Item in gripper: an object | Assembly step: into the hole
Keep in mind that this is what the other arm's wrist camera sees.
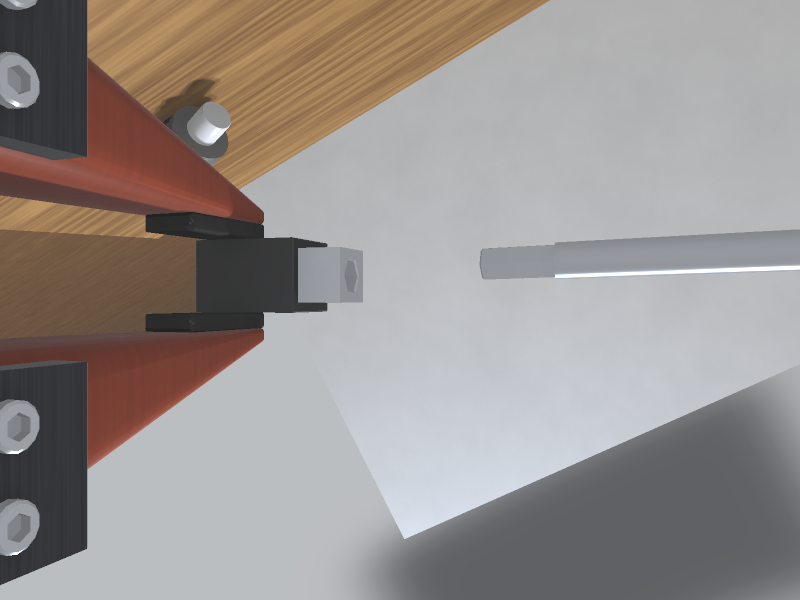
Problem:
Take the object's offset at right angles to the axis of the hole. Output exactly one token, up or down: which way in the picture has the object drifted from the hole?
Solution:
up

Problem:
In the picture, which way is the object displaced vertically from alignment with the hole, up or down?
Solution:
Up

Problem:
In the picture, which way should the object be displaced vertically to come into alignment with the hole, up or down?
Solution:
Down

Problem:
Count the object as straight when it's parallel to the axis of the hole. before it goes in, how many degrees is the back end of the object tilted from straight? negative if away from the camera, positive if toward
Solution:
+3°

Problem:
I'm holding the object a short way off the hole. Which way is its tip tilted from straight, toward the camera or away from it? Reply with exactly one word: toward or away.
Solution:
away

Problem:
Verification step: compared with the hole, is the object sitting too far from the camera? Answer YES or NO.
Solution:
NO

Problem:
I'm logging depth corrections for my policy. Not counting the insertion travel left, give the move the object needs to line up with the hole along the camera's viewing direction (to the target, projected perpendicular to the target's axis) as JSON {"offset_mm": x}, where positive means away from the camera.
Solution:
{"offset_mm": 3.2}
